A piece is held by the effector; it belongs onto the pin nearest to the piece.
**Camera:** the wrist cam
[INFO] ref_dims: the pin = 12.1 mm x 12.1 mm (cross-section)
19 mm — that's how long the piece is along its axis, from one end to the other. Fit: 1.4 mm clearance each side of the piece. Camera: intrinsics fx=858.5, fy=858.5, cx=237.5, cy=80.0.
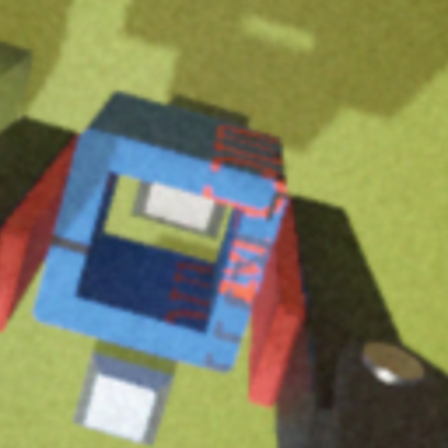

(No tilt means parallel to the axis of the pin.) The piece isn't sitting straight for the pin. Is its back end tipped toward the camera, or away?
Toward
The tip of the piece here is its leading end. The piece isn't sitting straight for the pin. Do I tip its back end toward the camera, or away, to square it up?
Away
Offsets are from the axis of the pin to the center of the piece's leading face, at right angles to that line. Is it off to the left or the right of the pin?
left
